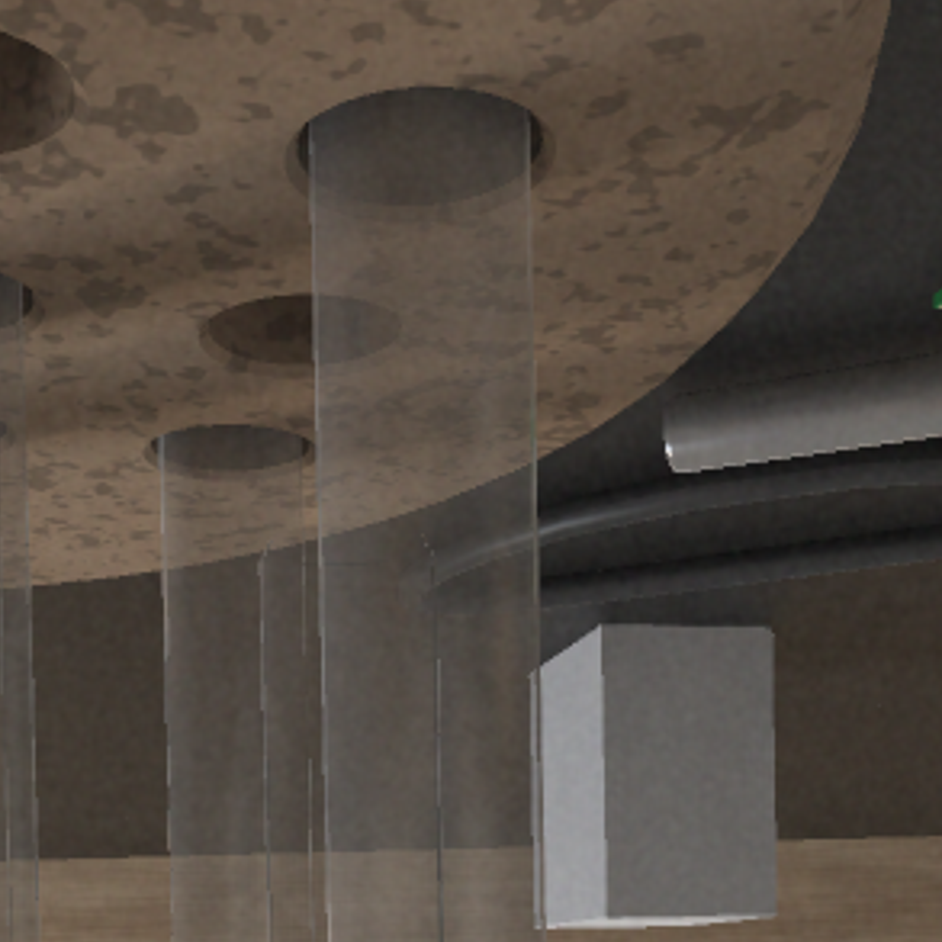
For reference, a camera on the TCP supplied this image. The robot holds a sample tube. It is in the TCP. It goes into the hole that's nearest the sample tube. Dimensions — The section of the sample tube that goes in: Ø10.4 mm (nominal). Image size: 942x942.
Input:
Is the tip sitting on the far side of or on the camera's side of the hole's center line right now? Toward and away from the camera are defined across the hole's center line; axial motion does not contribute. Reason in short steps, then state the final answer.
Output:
Tip at [347, 545], hole at [305, 339]
Gap along the axis ≈ 12.9 mm
Pushed straight in, it lands at [342, 323]
Its miss has a component of 14.5 px towards the camera
Scale that way ≈ 6.7 px/mm
Offset = 14.5 / 6.7 = 2.2 mm
Final answer: camera's side
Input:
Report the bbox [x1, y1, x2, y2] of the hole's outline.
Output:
[208, 299, 401, 374]
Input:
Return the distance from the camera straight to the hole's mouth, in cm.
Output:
10.6 cm
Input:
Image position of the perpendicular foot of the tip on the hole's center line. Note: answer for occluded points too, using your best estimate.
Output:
[310, 555]
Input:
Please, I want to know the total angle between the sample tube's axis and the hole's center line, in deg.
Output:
0 degrees
